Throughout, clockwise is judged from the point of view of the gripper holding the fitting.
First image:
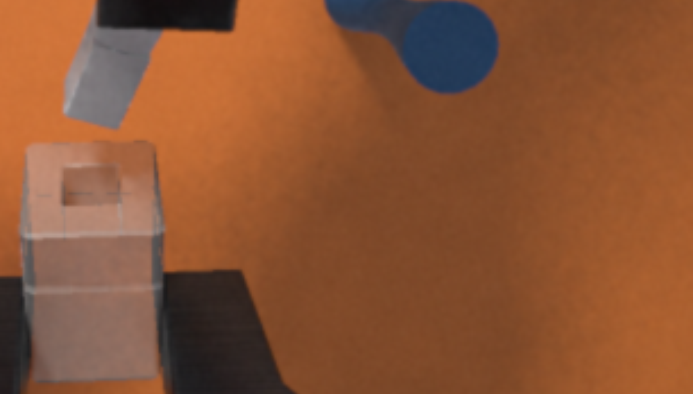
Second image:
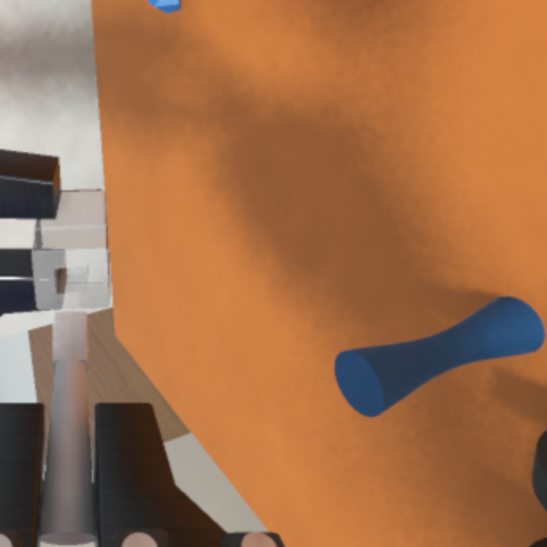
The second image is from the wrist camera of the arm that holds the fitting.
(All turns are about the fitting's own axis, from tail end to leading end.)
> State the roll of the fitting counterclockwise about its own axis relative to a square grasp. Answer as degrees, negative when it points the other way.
3
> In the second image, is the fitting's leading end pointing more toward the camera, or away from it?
away
